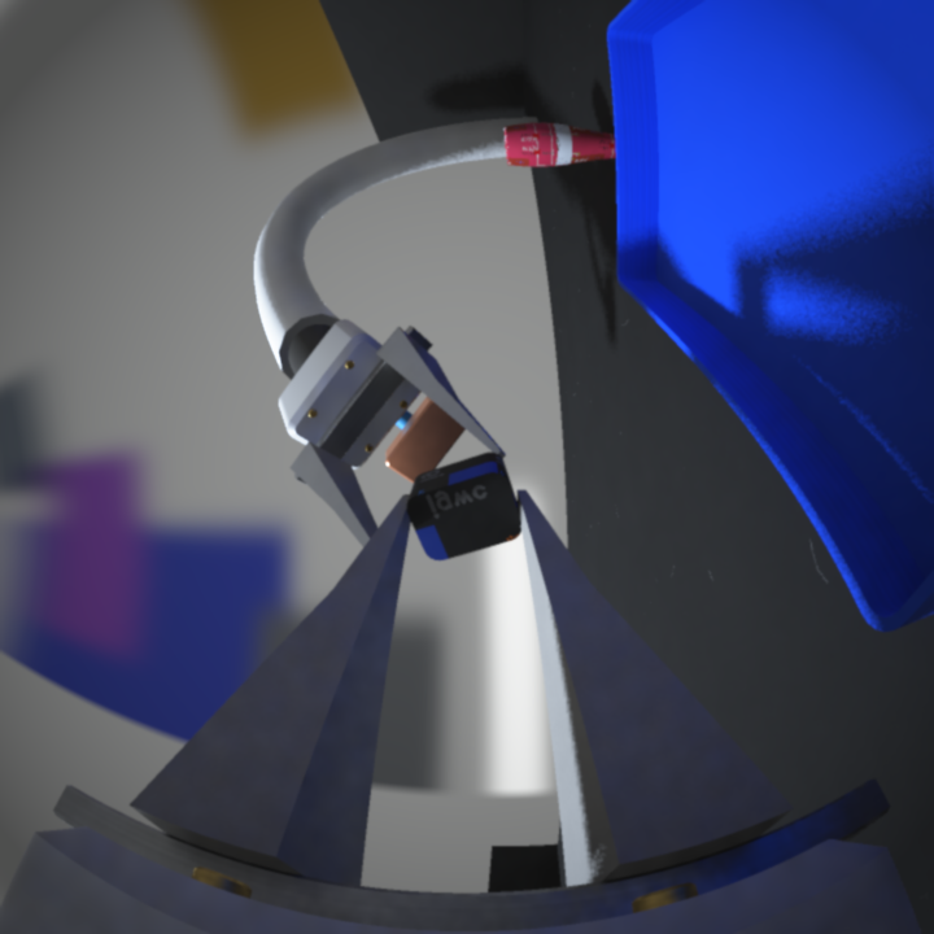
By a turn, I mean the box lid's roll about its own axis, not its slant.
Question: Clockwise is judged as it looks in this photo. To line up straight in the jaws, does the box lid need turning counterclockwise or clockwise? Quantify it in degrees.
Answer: Clockwise, 16 degrees
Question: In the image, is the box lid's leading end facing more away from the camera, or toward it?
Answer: Away
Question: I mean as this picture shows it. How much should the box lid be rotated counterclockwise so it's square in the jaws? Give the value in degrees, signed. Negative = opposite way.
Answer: -16
